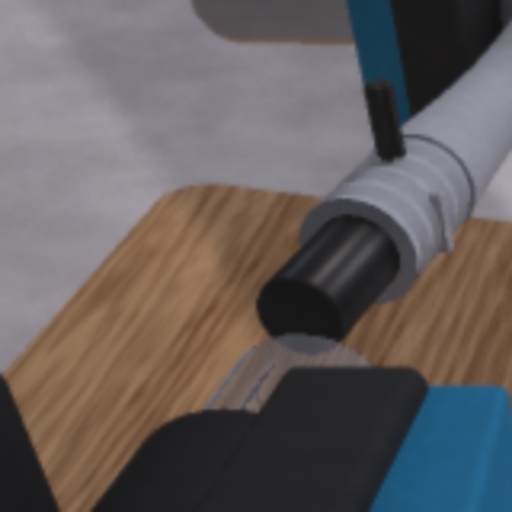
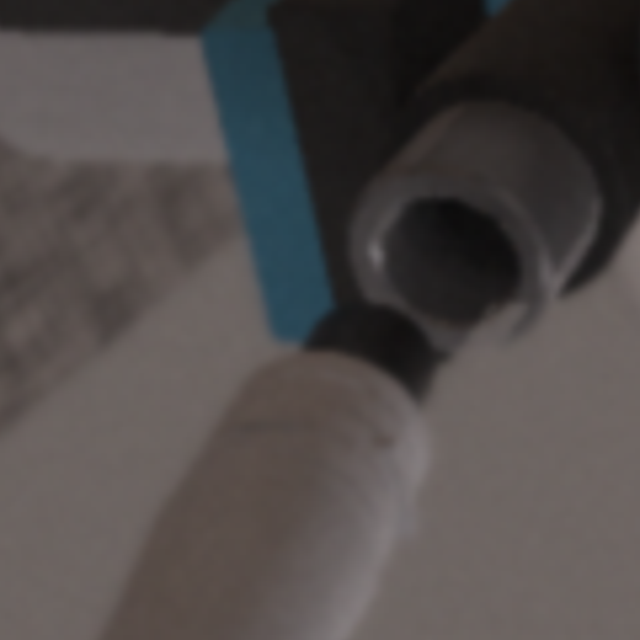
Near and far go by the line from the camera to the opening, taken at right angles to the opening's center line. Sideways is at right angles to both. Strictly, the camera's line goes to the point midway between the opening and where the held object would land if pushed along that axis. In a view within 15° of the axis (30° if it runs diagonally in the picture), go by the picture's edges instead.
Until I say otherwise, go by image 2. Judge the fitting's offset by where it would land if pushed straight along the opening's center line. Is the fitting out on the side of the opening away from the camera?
Yes
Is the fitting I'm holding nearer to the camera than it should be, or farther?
It's farther than it should be.
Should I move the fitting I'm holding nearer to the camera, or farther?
I should move it nearer.
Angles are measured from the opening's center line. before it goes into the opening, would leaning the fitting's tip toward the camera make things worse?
no
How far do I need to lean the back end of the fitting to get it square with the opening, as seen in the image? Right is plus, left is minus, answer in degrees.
-5°
